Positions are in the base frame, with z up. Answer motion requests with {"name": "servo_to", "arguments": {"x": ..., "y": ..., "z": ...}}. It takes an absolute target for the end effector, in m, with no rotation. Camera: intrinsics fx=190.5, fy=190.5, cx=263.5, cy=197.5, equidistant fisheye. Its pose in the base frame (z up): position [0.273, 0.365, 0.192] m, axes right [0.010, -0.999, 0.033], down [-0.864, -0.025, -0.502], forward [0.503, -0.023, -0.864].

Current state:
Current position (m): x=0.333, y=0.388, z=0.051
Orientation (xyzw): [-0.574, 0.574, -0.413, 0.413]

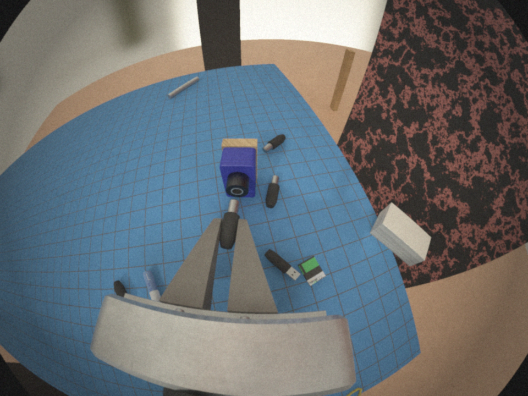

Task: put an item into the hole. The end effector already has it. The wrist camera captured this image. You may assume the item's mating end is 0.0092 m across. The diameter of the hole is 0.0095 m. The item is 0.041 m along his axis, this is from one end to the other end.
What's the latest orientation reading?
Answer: [-0.574, 0.574, -0.413, 0.413]
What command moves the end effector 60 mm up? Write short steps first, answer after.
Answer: Now at x=0.333, y=0.388, z=0.051
Move by x=0.000, y=0.000, z=0.060
x: 0.333 + 0.000 = 0.333
y: 0.388 + 0.000 = 0.388
z: 0.051 + 0.060 = 0.111
Final answer: {"name": "servo_to", "arguments": {"x": 0.333, "y": 0.388, "z": 0.111}}
